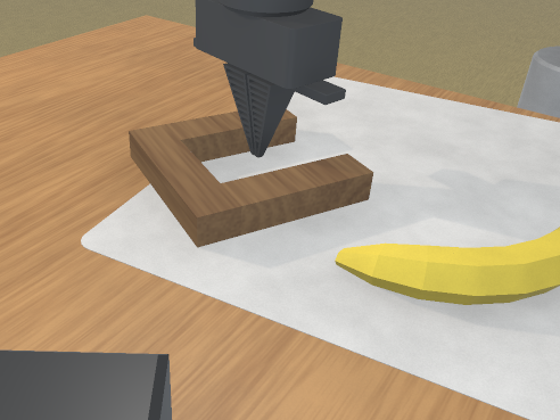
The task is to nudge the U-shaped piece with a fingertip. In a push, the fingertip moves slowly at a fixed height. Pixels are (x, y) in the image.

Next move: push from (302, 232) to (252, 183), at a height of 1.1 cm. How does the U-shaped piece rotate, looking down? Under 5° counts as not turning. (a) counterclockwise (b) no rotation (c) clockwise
b
